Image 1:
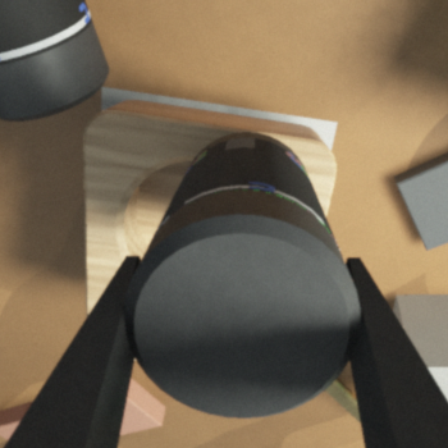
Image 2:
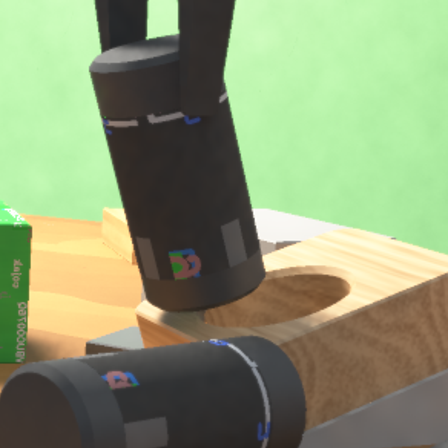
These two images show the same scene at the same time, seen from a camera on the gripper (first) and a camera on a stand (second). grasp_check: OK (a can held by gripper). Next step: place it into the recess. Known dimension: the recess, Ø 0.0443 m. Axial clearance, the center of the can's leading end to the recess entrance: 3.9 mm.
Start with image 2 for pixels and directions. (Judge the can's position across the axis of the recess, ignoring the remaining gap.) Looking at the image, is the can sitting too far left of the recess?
Yes

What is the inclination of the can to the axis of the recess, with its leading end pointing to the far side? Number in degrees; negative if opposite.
0

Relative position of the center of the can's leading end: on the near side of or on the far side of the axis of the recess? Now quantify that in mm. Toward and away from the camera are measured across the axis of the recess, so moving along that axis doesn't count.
Far side, 6 mm

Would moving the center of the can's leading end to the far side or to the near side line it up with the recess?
Near side
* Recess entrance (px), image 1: (195, 237)
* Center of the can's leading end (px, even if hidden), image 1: (246, 197)
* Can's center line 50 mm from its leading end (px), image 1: (244, 271)
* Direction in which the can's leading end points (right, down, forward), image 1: [0.02, -0.48, 0.88]
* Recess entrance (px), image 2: (276, 295)
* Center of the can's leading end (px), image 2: (207, 291)
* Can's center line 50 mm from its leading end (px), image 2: (169, 128)
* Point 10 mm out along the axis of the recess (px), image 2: (269, 263)
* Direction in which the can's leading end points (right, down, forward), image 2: [0.18, 0.90, 0.39]
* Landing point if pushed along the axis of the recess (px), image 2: (210, 303)
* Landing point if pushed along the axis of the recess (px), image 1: (246, 194)
